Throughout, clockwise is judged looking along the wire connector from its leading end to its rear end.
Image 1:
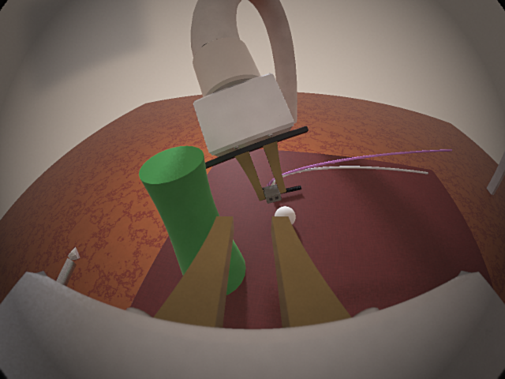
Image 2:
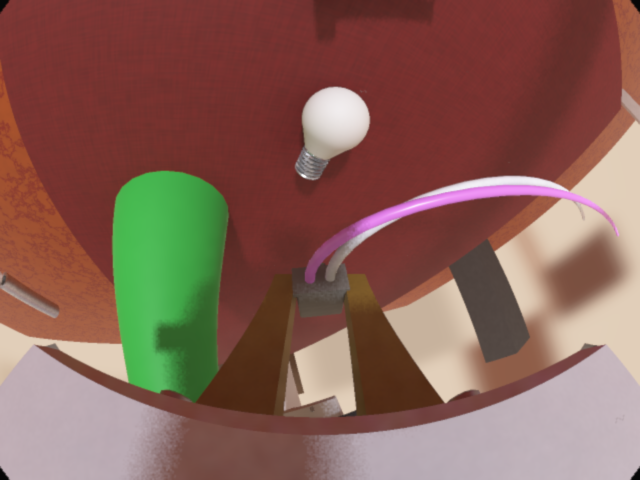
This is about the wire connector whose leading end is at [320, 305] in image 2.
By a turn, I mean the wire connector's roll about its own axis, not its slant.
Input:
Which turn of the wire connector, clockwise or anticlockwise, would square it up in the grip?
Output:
Anticlockwise
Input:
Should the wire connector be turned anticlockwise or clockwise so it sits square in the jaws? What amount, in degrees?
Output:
Anticlockwise, 6 degrees
